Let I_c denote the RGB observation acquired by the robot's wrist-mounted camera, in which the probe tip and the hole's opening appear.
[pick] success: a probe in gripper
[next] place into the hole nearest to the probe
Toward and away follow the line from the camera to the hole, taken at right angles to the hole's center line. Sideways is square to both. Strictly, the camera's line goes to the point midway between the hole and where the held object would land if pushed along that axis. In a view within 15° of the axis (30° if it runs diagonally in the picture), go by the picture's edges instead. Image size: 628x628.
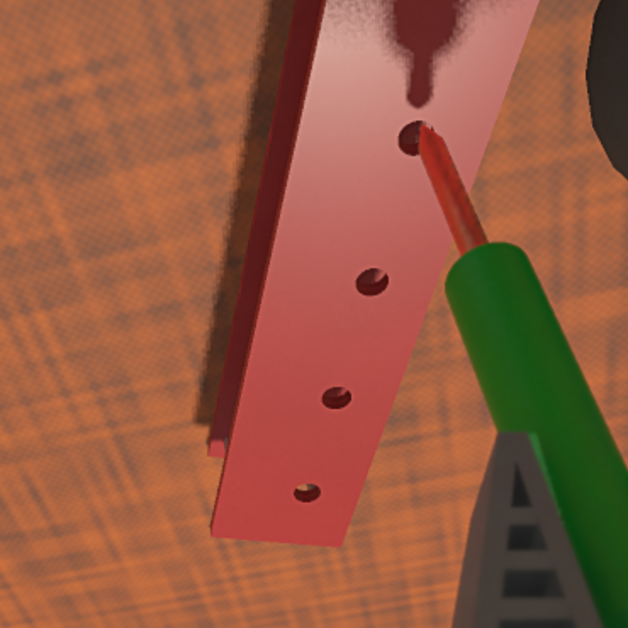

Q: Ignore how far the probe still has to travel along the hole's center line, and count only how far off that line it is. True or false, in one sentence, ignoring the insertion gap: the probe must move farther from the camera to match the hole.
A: True, it must move farther from the camera.
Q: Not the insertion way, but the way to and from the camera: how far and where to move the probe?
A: 4 mm farther from the camera
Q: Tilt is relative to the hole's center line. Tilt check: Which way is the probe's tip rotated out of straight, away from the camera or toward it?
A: The tip is rotated 2° toward the camera.
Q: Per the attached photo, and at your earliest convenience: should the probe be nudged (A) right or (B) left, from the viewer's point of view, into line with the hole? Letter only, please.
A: B
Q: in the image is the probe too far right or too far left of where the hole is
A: too far right
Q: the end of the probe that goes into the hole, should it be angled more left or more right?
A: right
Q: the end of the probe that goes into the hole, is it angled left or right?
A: left
